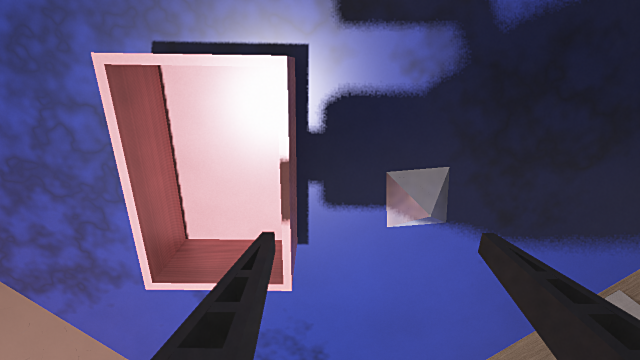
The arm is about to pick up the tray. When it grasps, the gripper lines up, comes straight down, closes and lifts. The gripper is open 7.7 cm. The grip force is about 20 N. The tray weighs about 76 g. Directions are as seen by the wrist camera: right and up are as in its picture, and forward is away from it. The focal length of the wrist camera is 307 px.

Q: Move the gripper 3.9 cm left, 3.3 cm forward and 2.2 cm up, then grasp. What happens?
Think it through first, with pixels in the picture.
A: Open fingertips: (205, 181) and (364, 182)
Their height above the table: 3.3 cm
Way in: clear.
The fingers overlap it by 1.1 cm from their tips.
Width at the pads: 0.3 cm
Once gripped, the pads press on it head-on.
Weight: about 76 g
Center of mass: (223, 169), 3.5 cm horizontally from the middle of where it's gripped
The pads can hold that.
Answer: It's held firmly, and lifts cleanly.

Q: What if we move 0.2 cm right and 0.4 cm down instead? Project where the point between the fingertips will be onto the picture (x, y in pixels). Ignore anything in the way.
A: (384, 251)

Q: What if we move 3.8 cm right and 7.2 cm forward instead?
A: (417, 218)
